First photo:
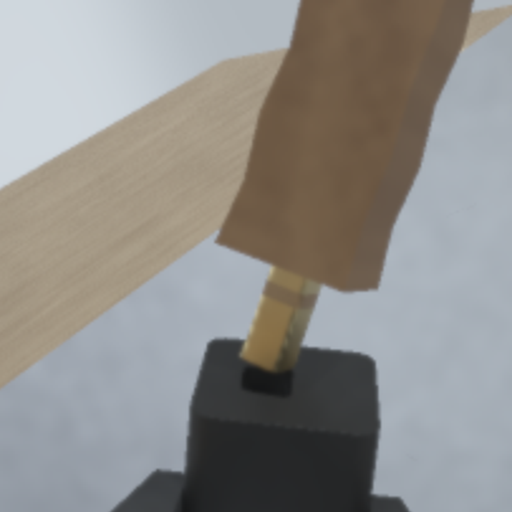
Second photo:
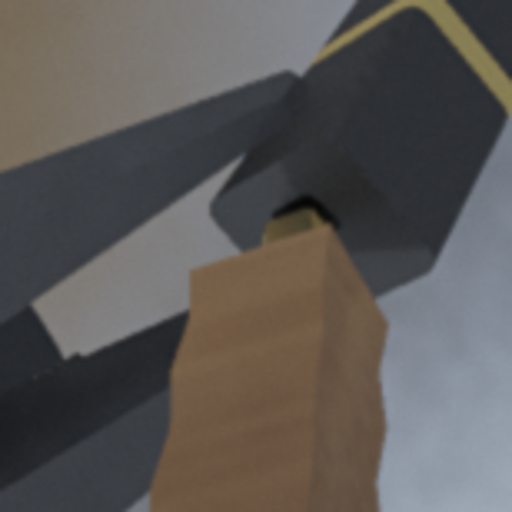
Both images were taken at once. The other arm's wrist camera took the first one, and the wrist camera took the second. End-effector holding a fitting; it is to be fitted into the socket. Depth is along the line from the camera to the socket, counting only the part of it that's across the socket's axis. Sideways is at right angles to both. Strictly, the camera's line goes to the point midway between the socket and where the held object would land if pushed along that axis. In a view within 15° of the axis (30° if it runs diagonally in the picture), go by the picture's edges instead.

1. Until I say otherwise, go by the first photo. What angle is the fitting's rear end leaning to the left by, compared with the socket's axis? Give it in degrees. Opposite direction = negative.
-13
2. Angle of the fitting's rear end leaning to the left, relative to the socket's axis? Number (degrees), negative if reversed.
-13
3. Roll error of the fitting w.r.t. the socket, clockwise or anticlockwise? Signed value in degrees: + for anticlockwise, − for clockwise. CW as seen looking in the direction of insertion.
-18
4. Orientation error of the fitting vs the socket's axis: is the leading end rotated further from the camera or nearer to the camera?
nearer
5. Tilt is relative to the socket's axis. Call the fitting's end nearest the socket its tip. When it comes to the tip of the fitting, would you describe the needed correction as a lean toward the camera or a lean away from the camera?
Away
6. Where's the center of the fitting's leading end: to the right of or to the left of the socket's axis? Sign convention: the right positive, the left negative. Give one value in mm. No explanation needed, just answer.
-0.2
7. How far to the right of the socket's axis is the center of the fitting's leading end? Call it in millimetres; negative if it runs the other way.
-0.2
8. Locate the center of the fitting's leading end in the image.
[266, 363]
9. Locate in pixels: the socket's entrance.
[267, 380]
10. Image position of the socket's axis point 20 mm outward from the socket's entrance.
[288, 171]
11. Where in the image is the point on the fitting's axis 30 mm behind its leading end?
[373, 54]
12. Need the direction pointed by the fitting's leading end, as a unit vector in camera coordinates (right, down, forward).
[-0.33, 0.94, 0.03]
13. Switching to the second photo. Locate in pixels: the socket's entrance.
[304, 221]
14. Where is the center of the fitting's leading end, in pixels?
[296, 229]
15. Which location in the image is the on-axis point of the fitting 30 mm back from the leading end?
[272, 477]
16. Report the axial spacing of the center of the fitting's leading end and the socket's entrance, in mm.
1.7 mm
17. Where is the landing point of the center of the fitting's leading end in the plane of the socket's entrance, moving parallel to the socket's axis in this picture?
[302, 219]
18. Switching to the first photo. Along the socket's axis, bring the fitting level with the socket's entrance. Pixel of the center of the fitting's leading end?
[264, 379]
